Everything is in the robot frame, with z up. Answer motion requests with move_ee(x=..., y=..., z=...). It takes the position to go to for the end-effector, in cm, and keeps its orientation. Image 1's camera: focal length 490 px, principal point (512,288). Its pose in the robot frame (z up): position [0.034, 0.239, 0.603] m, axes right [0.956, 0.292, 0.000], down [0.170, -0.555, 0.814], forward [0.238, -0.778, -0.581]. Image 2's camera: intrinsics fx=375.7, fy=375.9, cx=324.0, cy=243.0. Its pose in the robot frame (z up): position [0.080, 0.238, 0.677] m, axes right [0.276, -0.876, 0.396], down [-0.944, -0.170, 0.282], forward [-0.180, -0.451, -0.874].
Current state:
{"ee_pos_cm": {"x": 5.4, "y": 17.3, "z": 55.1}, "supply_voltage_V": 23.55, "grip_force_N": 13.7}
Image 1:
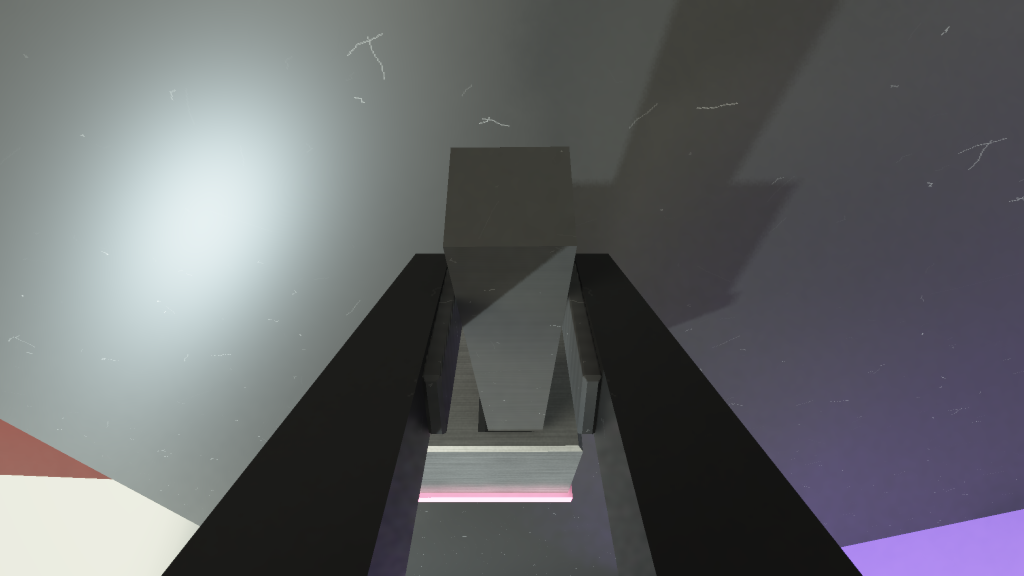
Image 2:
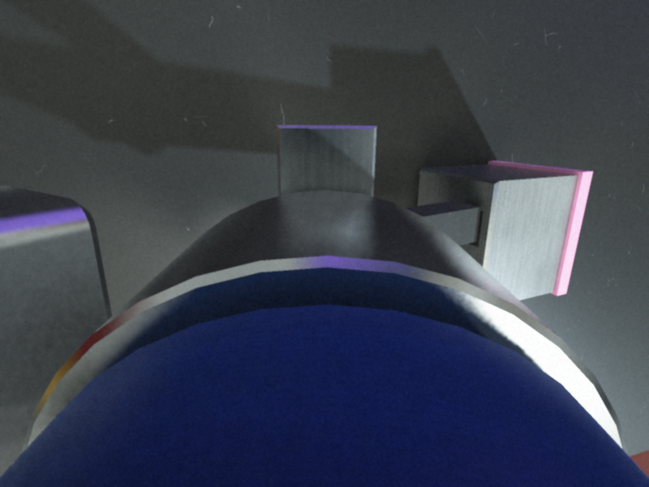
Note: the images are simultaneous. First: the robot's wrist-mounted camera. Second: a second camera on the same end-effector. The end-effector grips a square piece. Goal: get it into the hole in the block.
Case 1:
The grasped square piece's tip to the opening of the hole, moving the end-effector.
move_ee(x=5.2, y=16.9, z=55.0)
